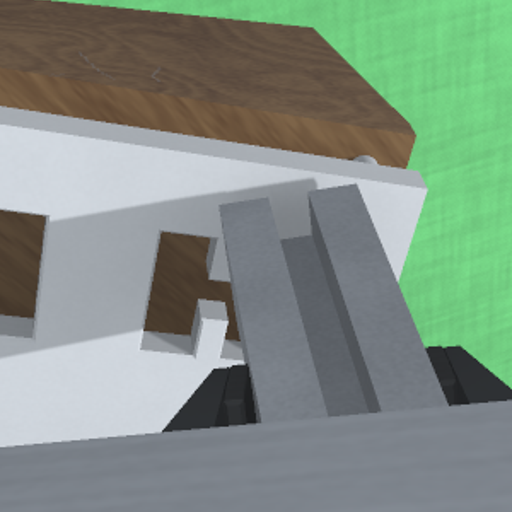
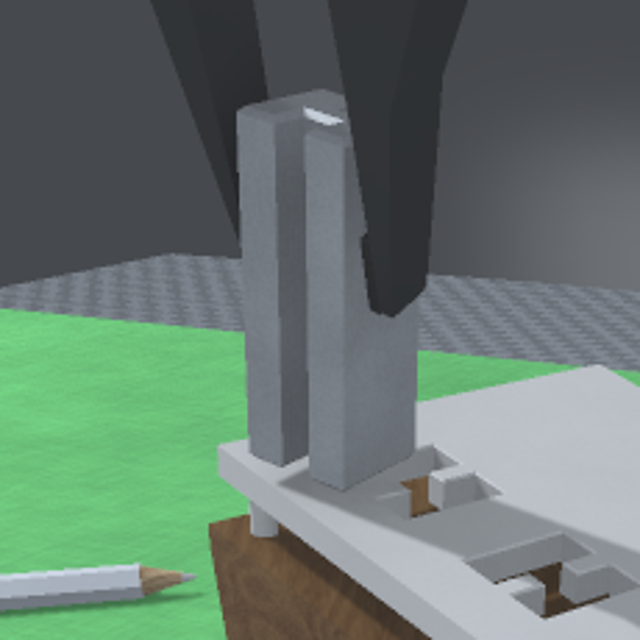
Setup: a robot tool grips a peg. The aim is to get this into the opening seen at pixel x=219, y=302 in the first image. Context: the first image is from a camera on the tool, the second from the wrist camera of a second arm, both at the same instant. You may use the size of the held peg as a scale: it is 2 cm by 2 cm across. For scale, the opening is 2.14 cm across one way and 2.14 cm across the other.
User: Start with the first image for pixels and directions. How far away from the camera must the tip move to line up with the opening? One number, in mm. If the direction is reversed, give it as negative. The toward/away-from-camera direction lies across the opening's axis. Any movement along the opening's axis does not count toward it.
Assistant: 8

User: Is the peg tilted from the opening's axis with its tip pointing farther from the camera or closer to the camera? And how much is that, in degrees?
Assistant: 0°

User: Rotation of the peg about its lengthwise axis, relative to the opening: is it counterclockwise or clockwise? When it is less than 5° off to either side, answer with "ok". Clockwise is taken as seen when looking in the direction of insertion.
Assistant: counterclockwise
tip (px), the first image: [293, 251]
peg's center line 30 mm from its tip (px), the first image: [327, 366]
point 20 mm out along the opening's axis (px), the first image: [232, 377]
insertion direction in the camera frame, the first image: [-0.15, -0.59, 0.79]
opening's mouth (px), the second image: [420, 480]
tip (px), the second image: [333, 458]
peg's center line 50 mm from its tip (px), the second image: [332, 173]
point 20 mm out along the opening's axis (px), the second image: [423, 376]
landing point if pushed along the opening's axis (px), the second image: [333, 474]
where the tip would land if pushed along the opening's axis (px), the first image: [290, 240]

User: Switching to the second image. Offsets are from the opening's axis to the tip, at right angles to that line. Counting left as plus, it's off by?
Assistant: 15 mm

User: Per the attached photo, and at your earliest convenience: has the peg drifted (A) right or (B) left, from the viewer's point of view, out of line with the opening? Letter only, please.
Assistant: B
